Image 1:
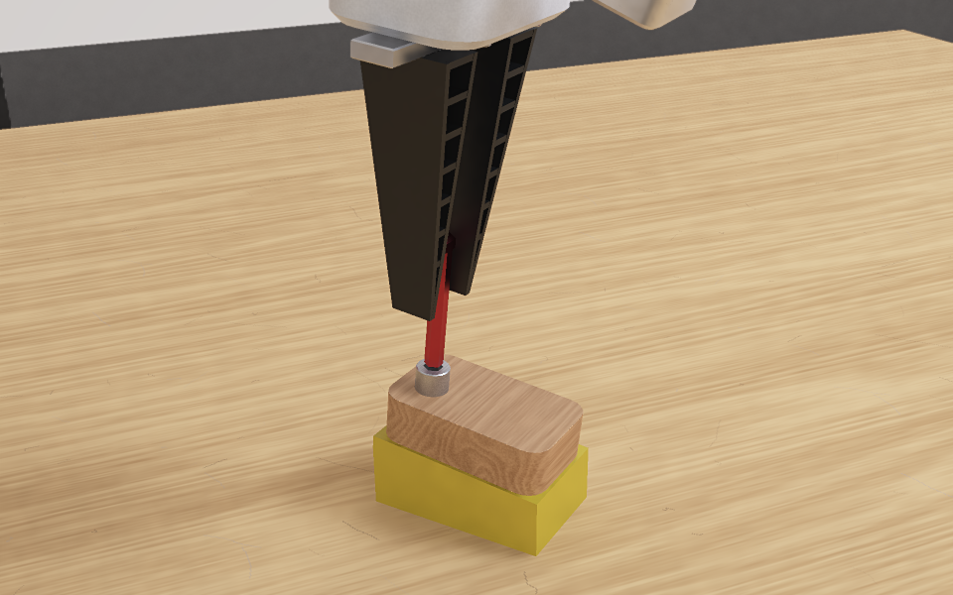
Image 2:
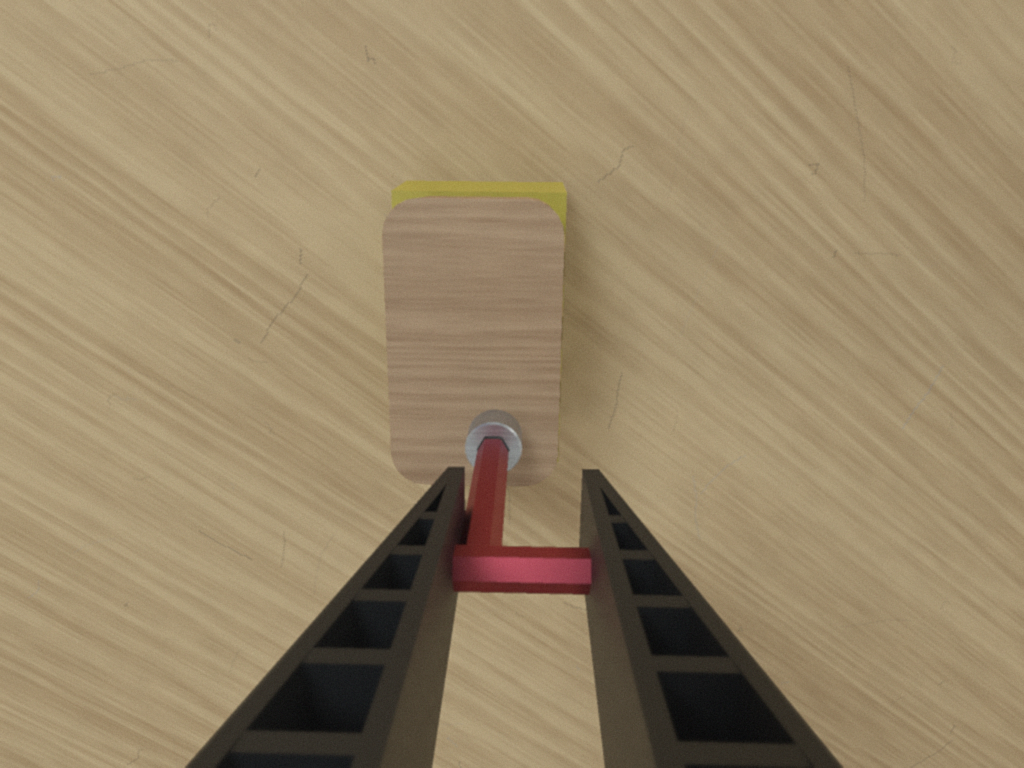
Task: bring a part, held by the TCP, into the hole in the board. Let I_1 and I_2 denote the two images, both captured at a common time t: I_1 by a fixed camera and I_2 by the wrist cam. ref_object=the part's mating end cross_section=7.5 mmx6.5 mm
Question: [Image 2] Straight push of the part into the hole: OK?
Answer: Yes. It's lined up and straight, so guide it straight in.
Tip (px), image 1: [433, 363]
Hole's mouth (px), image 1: [433, 366]
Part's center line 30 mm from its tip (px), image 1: [438, 296]
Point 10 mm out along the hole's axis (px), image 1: [434, 344]
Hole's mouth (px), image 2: [493, 449]
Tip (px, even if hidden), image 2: [492, 451]
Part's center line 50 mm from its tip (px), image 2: [478, 562]
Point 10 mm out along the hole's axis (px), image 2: [491, 466]
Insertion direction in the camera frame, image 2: [0.02, -0.28, 0.96]
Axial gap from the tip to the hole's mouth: 1.1 mm
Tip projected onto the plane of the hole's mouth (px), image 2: [493, 449]
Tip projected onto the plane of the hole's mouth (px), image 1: [433, 366]
